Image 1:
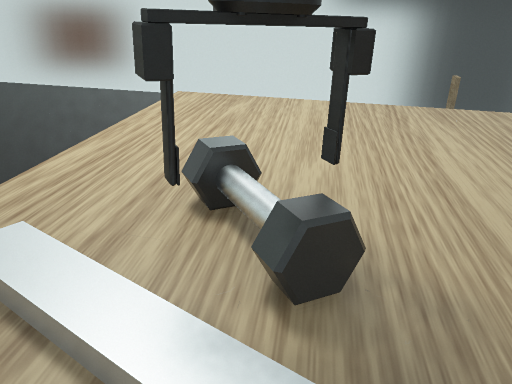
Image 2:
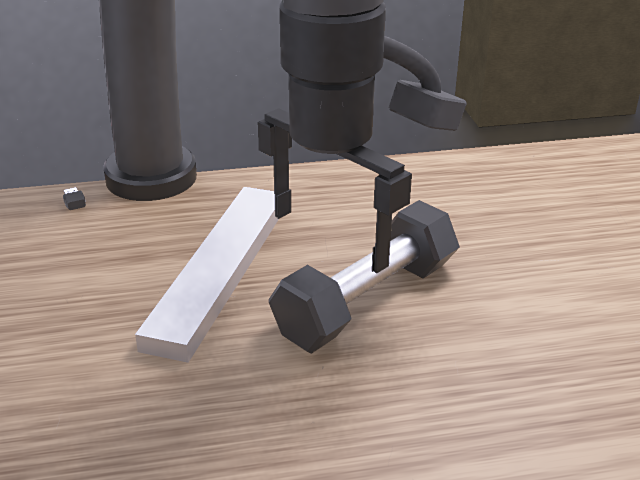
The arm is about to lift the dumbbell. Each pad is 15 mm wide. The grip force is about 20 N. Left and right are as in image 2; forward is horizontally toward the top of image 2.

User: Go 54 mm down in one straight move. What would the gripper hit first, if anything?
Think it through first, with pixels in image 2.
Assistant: Path of the gripper's tip: (329, 240) to (328, 297)
Height above the table: 63 mm to 8 mm
Nothing is in the way.
Answer: Nothing
